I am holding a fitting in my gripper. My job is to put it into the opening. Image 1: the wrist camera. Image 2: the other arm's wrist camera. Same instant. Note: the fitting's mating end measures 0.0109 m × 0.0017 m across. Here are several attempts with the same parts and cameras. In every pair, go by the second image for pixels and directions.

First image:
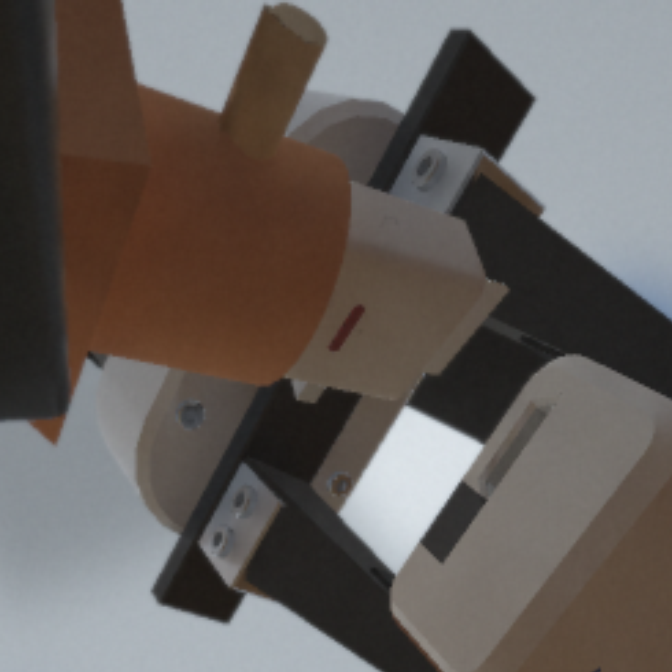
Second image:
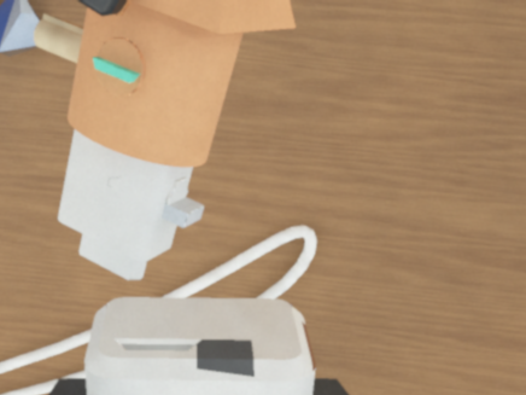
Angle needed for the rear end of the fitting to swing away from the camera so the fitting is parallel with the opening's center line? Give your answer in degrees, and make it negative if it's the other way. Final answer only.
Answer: 2
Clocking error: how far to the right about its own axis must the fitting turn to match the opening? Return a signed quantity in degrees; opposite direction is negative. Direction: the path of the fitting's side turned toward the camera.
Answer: 29

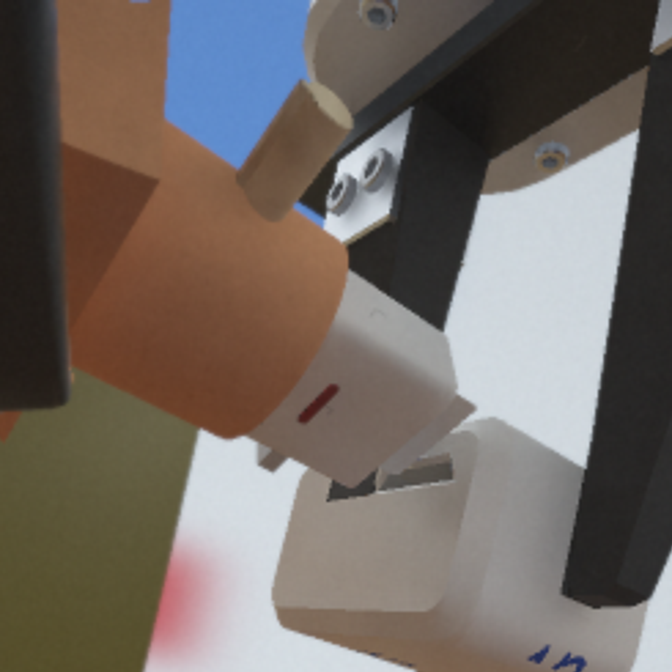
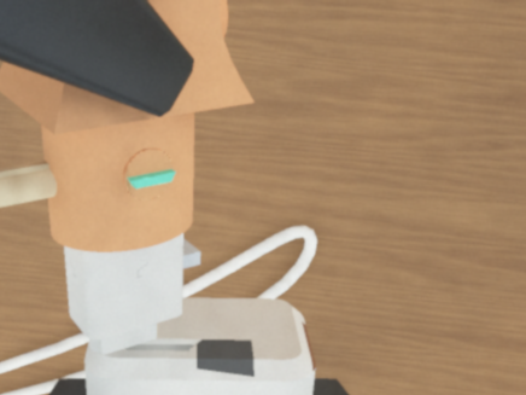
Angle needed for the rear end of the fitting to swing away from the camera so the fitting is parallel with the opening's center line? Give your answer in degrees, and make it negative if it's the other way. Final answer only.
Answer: 2
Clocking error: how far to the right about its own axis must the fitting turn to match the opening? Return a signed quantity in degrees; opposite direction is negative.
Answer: -30
